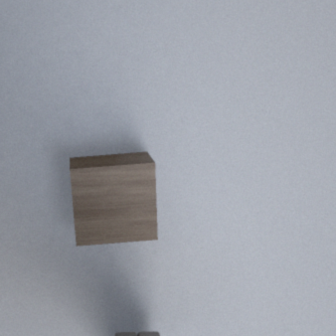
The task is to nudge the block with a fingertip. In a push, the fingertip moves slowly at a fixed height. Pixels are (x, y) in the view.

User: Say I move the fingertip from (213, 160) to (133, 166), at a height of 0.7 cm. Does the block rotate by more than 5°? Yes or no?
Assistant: Yes
